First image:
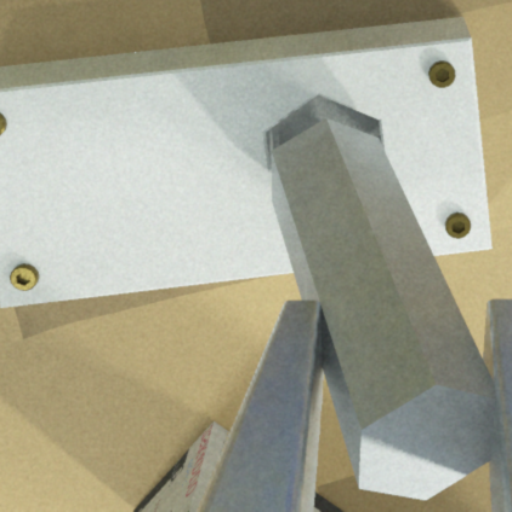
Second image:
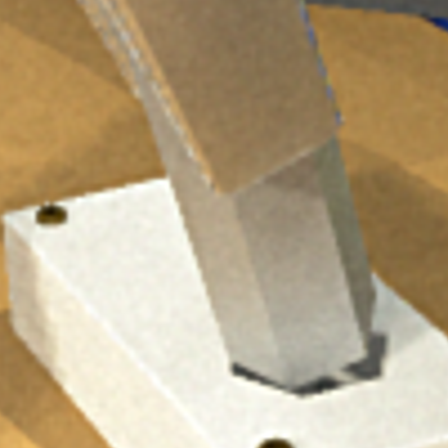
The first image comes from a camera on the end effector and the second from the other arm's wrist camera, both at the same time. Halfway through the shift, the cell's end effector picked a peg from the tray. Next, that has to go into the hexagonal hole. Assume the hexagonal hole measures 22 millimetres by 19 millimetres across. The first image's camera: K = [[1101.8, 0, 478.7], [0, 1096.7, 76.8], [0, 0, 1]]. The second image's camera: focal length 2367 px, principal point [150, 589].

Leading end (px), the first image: [325, 169]
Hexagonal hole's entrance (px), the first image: [326, 157]
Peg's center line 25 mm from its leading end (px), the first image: [362, 266]
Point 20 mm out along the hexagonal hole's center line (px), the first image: [319, 198]
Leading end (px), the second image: [302, 327]
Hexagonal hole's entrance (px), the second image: [309, 353]
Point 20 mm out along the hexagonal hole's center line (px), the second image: [308, 210]
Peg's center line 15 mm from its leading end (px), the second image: [279, 246]
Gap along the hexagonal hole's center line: 3.9 mm
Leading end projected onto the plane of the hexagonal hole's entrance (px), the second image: [302, 354]
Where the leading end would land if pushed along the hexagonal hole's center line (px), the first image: [326, 162]
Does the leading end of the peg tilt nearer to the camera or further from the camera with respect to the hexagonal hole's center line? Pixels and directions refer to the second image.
Further
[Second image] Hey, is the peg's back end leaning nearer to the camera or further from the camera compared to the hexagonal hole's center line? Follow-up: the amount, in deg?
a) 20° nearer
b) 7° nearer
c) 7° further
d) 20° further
a
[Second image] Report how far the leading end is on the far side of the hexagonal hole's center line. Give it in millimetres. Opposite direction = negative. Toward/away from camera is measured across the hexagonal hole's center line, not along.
-0.3
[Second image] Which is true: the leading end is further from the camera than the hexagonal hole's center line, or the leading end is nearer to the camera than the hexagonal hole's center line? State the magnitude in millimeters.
0.3 mm nearer
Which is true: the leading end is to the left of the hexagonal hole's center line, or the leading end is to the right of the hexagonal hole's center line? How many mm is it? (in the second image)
0.8 mm left
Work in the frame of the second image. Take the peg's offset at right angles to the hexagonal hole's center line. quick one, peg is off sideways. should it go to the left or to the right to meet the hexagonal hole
to the right
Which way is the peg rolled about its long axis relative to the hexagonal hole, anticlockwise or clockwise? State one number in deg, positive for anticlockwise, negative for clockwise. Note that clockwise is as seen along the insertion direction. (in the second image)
-7
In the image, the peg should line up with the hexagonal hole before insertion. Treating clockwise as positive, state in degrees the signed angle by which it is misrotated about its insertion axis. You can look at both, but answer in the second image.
+7°
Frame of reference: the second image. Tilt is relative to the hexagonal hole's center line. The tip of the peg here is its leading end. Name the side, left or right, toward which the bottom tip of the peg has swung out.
right
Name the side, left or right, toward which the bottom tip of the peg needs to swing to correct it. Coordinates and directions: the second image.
left
